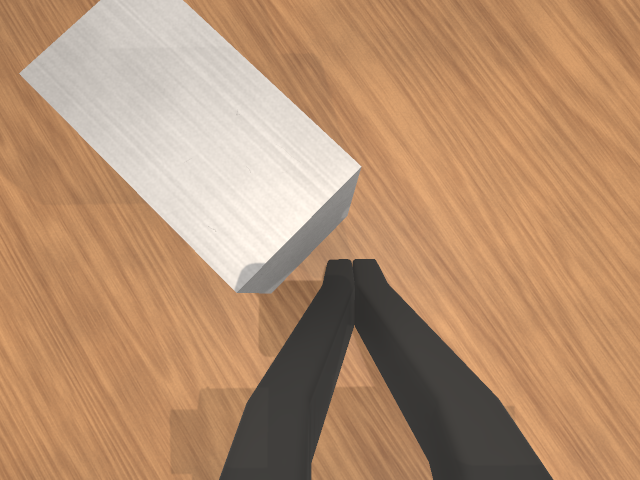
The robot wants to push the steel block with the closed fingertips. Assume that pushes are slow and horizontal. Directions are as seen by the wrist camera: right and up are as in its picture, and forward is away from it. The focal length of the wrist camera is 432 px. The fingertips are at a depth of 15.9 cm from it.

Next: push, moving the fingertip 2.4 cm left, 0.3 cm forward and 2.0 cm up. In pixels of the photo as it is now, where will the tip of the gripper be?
(286, 229)

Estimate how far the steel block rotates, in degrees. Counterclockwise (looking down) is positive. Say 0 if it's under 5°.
0

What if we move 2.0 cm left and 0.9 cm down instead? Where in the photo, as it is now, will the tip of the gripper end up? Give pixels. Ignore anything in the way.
(297, 306)
